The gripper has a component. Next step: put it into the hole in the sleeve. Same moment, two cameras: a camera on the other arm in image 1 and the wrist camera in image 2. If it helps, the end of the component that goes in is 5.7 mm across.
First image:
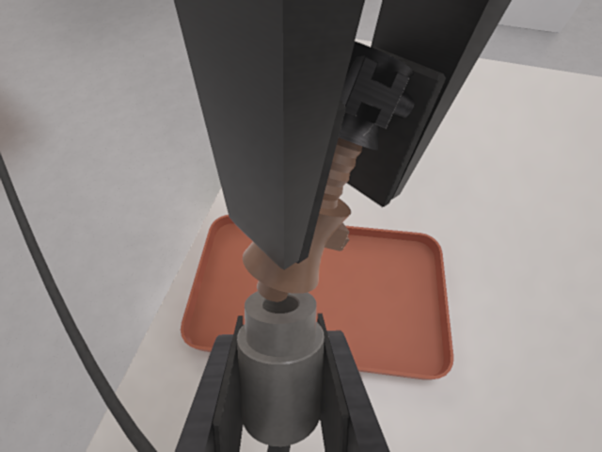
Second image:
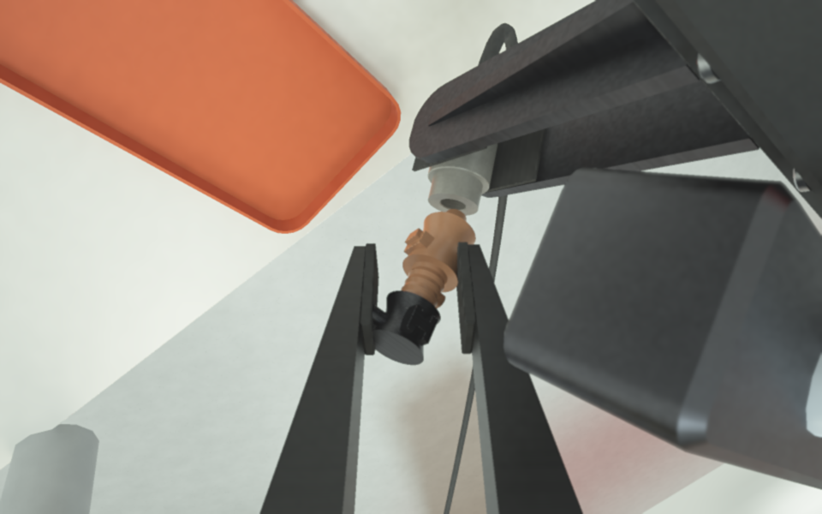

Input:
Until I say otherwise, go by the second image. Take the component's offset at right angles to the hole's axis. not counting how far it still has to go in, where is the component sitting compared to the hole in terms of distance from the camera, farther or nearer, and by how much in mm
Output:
farther, 0.7 mm

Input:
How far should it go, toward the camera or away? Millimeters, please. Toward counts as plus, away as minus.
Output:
+0.7 mm

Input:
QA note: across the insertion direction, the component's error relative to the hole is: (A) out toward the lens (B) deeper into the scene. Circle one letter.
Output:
B

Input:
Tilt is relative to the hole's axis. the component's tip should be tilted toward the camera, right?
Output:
yes

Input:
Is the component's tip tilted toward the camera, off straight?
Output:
No.

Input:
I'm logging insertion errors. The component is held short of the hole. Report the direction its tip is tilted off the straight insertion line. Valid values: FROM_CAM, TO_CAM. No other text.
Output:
FROM_CAM

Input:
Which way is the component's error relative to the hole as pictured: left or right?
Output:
Right

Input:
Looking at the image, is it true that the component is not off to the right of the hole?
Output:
No

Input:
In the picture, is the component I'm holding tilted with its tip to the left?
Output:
No
